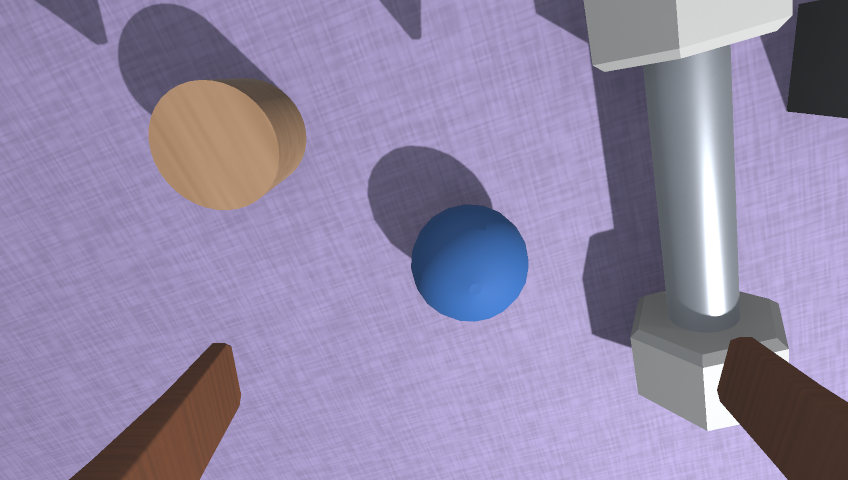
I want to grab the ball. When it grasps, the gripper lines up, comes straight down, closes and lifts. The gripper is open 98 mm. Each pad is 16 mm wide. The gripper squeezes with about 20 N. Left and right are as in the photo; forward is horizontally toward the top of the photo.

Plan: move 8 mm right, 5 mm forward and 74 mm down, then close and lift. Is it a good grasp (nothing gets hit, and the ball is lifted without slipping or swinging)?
No
